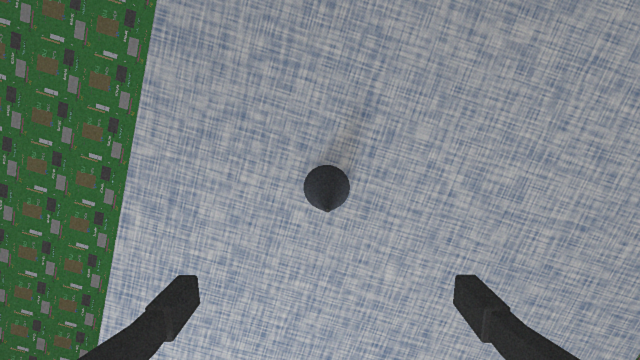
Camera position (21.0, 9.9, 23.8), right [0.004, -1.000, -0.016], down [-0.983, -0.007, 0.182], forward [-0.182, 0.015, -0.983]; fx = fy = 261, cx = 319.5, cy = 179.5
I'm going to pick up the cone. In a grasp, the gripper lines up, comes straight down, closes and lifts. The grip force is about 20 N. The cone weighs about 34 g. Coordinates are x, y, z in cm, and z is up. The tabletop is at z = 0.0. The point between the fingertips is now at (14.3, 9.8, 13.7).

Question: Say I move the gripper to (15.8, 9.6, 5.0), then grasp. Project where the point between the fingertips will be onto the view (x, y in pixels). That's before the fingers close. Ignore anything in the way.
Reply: (327, 201)

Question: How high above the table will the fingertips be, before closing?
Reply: 5.0 cm

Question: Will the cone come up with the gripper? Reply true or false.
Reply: true
